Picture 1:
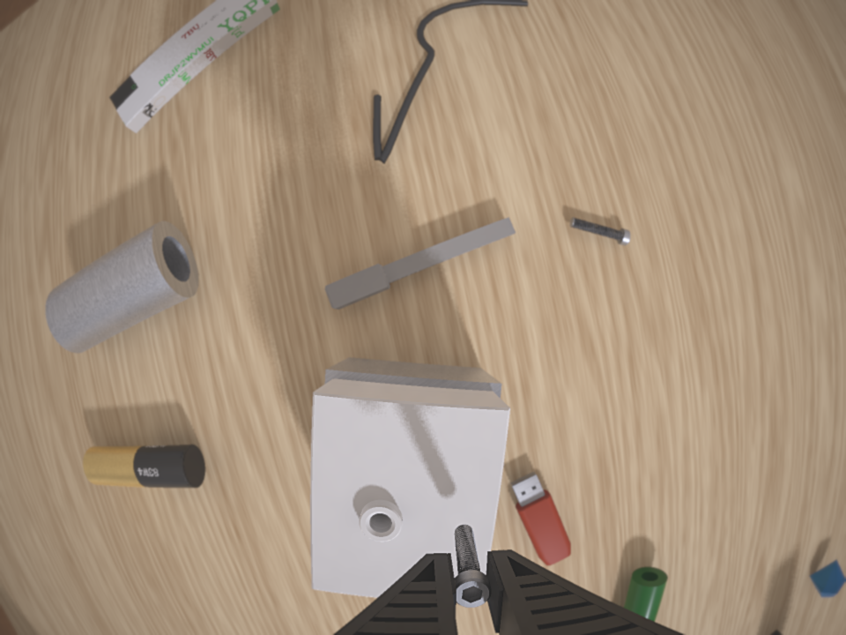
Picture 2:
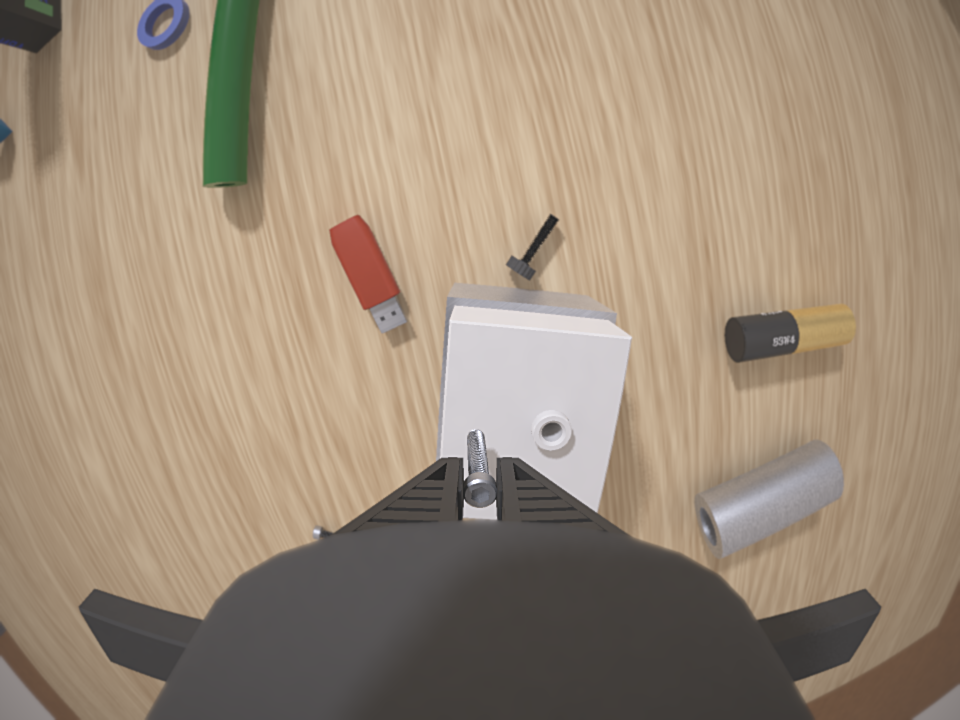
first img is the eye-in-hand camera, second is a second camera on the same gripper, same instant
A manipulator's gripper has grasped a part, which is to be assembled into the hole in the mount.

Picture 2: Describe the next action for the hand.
Tilt the part's tail end 2° to the left and 3° toward the viewer, pivoting on its tip. Move the part 21 mm to the right and 5 mm away from the viewer. Then push it straight in.
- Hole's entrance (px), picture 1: x=380, y=524
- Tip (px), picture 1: x=463, y=532
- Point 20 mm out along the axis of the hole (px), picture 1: x=372, y=564
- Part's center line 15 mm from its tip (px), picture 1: x=467, y=560
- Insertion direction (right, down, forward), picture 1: [-0.01, 0.01, 1.00]
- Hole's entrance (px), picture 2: x=552, y=433
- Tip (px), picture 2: x=475, y=436
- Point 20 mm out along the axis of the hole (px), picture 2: x=563, y=466
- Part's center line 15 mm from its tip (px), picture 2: x=477, y=463
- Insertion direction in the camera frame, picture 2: [0.00, -0.26, 0.96]
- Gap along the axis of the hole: 3 mm
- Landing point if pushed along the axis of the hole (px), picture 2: x=475, y=431
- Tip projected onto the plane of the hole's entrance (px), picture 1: x=462, y=526
